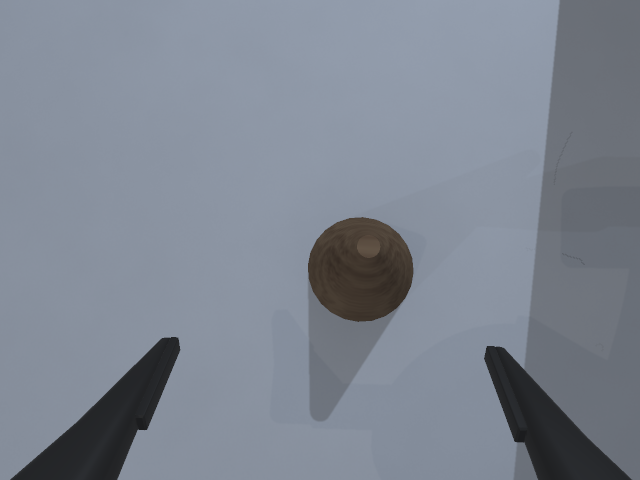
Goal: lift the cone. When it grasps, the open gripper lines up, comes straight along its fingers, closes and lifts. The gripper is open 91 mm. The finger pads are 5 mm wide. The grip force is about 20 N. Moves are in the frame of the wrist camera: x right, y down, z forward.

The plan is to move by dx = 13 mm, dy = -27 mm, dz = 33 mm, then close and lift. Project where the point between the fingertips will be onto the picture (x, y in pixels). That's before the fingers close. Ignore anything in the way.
[365, 254]

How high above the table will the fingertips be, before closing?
28 mm

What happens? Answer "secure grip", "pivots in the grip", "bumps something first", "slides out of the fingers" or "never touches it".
secure grip

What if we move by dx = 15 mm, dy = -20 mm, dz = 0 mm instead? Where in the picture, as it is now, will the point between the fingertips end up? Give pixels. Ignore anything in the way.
[379, 281]

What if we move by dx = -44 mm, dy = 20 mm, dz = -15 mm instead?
[169, 431]

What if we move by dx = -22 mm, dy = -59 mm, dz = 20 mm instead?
[264, 160]

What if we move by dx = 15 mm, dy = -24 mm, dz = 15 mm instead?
[375, 265]

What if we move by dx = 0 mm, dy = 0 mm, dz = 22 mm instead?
[329, 333]

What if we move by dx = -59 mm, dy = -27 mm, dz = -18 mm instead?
[108, 260]

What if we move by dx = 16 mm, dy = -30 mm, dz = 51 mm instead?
[369, 244]
